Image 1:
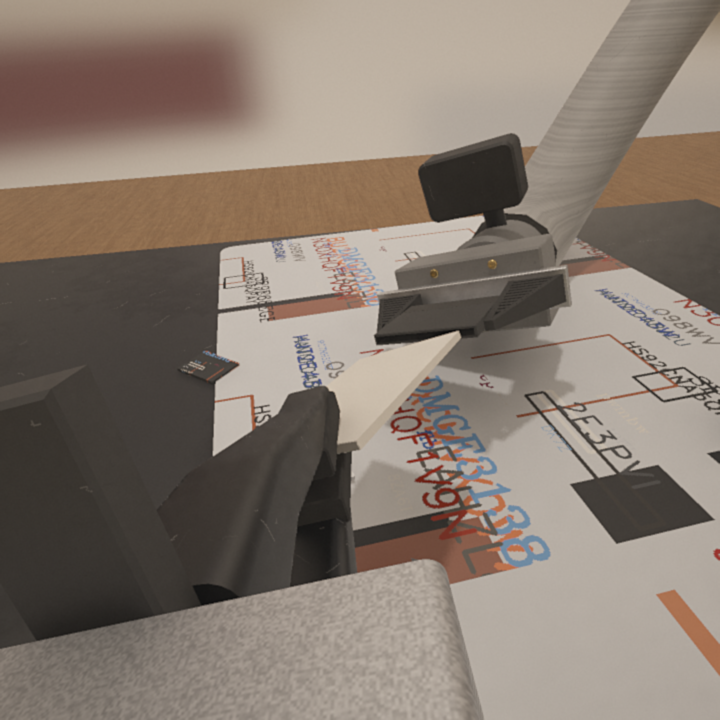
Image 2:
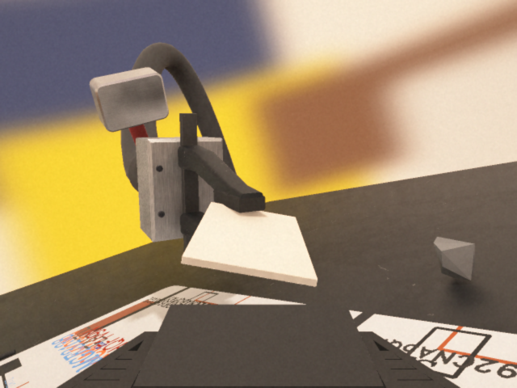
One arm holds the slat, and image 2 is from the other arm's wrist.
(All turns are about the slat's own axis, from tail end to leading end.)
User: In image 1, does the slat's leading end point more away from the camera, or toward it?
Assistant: Away
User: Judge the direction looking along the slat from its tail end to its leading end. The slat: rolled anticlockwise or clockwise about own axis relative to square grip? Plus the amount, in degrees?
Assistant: Anticlockwise, 10 degrees
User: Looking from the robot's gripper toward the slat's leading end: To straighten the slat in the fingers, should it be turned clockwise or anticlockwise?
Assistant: Clockwise
